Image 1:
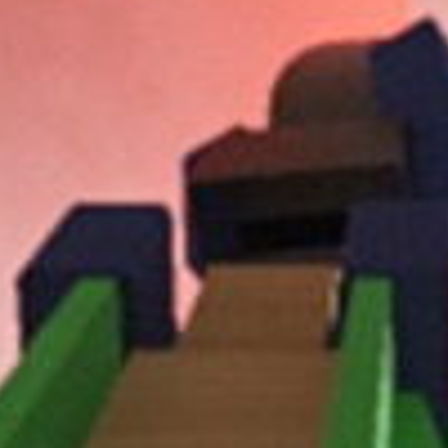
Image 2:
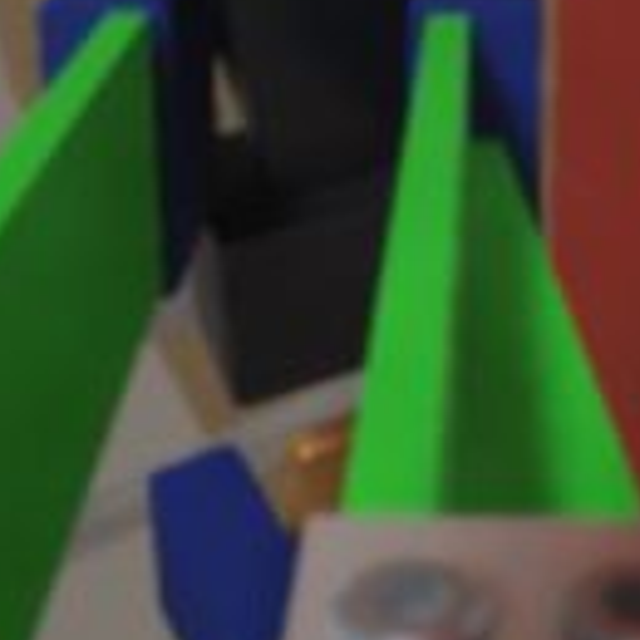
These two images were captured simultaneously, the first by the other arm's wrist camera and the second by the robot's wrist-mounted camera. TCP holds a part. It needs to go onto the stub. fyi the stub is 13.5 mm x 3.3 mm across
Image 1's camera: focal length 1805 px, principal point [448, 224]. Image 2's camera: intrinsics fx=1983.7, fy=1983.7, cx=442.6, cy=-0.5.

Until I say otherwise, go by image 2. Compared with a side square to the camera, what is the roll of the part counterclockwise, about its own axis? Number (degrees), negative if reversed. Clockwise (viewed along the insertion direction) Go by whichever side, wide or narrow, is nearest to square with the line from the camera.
17
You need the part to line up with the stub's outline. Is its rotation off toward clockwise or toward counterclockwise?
It's off toward clockwise.
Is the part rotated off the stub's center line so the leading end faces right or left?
Right
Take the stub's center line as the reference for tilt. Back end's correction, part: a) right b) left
a
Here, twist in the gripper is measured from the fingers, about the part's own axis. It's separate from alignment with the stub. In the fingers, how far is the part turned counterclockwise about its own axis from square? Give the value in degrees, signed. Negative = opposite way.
25
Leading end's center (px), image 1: [300, 232]
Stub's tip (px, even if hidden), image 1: [274, 279]
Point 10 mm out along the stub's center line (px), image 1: [283, 252]
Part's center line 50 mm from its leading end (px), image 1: [341, 123]
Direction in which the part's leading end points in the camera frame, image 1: [-0.03, 0.30, -0.95]
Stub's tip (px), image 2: [351, 419]
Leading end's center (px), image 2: [332, 323]
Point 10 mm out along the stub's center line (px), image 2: [352, 353]
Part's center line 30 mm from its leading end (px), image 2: [316, 89]
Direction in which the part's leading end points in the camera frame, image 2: [0.01, 0.79, 0.61]
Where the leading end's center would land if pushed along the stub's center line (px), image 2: [333, 418]
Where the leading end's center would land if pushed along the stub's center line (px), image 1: [290, 269]
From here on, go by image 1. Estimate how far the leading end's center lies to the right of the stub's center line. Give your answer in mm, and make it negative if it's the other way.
1
